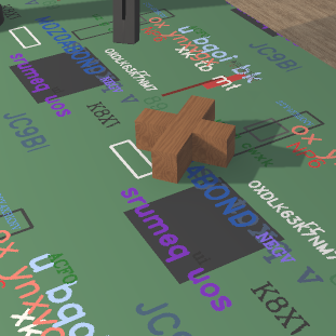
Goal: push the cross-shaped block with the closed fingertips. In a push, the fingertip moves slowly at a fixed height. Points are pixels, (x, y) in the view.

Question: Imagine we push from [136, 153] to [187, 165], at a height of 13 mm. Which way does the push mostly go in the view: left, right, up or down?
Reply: right

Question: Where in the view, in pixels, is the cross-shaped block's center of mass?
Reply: [184, 137]

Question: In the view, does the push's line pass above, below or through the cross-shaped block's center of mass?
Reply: Below it

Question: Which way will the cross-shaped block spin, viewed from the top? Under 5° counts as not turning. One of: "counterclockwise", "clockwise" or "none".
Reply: counterclockwise
